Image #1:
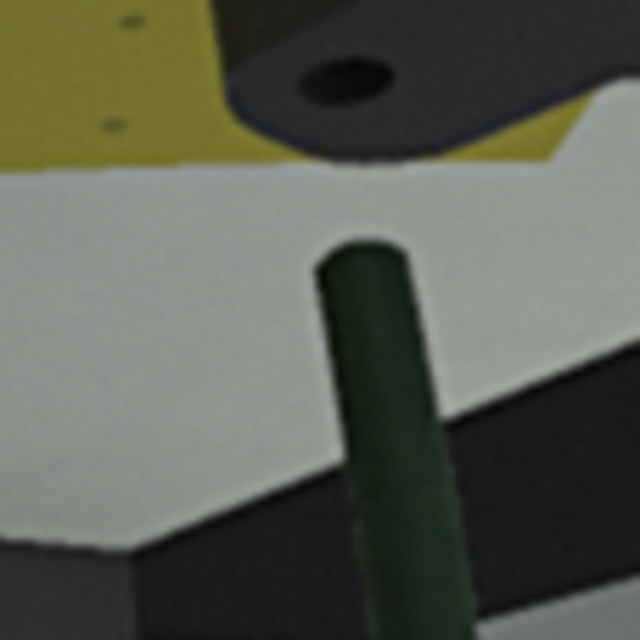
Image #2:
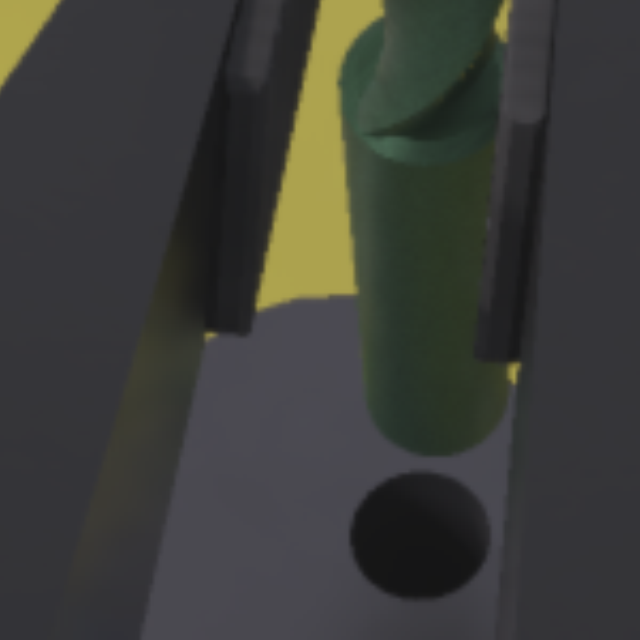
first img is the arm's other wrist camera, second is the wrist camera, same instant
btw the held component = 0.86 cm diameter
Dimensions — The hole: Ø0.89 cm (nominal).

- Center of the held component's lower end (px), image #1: [359, 258]
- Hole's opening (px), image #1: [346, 82]
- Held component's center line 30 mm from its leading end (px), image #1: [417, 588]
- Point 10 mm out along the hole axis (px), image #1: [364, 182]
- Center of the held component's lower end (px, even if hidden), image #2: [437, 393]
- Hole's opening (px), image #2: [420, 535]
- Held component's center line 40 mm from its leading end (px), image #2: [428, 98]
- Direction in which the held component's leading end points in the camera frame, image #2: [-0.03, 0.45, 0.89]
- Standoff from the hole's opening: 17 mm
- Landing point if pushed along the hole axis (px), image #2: [439, 514]
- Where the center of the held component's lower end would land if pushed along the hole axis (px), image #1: [330, 90]

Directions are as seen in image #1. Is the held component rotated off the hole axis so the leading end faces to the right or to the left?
Left

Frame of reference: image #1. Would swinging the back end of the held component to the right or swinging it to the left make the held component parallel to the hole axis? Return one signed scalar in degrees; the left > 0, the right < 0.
+2

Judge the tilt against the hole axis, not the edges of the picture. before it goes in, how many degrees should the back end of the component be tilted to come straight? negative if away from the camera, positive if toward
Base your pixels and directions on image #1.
-7°

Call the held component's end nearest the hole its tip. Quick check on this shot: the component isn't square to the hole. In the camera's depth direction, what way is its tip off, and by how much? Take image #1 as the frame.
Away from the camera, 7°

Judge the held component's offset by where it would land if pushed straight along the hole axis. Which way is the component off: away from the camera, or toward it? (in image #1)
away
